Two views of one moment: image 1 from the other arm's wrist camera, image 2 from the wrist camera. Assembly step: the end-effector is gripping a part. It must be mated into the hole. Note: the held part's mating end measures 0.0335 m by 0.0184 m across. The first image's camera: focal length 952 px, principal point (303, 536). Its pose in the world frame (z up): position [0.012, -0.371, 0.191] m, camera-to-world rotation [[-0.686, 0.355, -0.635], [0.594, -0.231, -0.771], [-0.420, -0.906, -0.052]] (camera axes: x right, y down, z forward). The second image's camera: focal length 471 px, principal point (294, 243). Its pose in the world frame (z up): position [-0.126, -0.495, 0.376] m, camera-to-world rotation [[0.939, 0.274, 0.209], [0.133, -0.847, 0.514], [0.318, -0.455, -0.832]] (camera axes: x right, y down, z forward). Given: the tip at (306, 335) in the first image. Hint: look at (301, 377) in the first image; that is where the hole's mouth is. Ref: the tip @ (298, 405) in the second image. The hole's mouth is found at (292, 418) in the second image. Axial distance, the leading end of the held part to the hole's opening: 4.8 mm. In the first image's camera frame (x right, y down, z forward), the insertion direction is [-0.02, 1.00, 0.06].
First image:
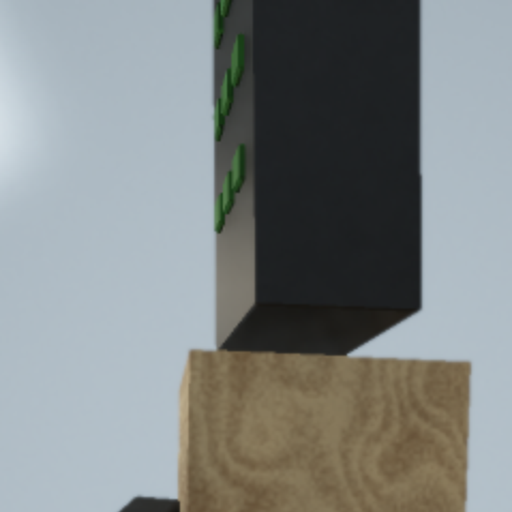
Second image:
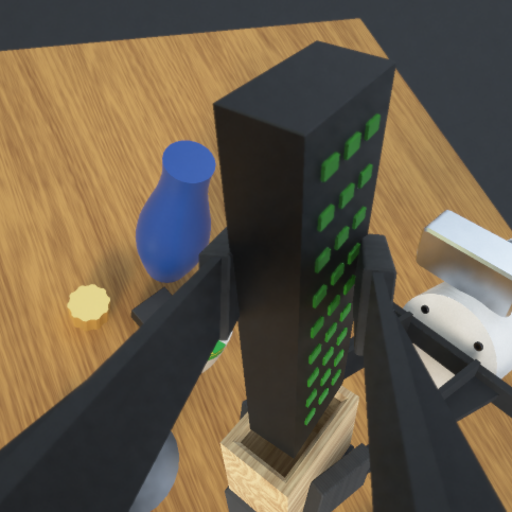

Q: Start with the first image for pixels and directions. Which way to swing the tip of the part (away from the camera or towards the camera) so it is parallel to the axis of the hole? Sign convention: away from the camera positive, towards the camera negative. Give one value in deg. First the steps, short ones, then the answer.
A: Tip at (306, 335)
30 mm back along its center line: (304, 90)
If it were straight, that would be at (312, 88)
The difference has a component of 2.6 px away from the camera
At about 3.32 px/mm, that's 2.6 / 3.32 = 0.8 mm
Its back end leans asin(0.8 / 30) = 2° that way, so its tip points towards the camera
=> 2

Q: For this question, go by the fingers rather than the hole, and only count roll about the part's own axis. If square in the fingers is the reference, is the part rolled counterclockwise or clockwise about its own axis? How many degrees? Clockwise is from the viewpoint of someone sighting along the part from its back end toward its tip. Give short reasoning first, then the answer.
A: Across its tip, its midline runs from (232, 333) to (377, 337)
Square in the fingers, that would run from (245, 327) to (361, 343)
So it's rolled about 26° clockwise
=> Clockwise, 26 degrees

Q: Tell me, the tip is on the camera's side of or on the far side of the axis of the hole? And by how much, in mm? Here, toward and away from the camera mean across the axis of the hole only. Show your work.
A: The first image: tip at (306, 335), hole at (301, 377)
The second image: tip at (298, 405), hole at (292, 418)
Let g be the gap along the axis, d the offset away from the first image's camera, and s the offset to the right in the first image
s ≈ 0.5 mm
In the first image it looks 5.1 mm out along the axis: 0.99 g - 0.1 d = 5.1
In the second image it looks 1.9 mm across the axis (right is positive): -0.7 d - 0.71 s = 1.9
Solving: g = 4.8 mm, d = -3.2 mm
=> Camera's side, 3.2 mm

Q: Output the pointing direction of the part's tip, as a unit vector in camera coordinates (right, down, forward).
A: [0.01, 1.00, 0.03]

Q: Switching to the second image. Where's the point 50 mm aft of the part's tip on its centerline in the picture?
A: (301, 322)

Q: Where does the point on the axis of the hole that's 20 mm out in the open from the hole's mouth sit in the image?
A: (293, 389)

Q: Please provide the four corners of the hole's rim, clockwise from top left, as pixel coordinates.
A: (299, 371), (341, 399), (285, 475), (239, 440)

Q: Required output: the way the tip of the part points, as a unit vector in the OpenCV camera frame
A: [-0.01, 0.72, 0.69]

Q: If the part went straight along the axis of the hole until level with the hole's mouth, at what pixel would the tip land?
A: (298, 412)

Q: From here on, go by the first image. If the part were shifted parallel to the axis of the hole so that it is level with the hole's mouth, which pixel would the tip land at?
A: (305, 374)

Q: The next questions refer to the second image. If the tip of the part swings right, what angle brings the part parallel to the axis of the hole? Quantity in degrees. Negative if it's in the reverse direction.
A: 0

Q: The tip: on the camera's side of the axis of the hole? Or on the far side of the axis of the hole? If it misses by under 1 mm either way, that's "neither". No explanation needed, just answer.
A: Far side

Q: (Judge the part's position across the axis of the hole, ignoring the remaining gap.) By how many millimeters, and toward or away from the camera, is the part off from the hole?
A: 2.7 mm away from the camera.
